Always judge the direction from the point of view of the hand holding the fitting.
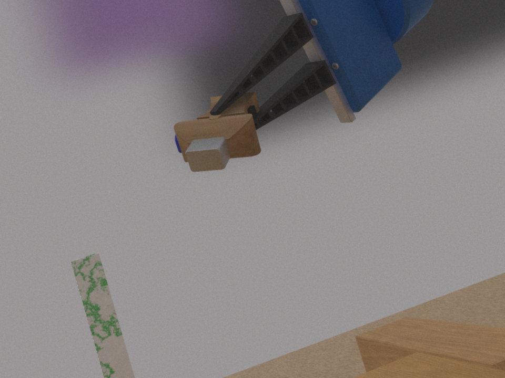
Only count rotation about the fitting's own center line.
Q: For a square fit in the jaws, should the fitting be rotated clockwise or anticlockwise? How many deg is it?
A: Clockwise, 15°
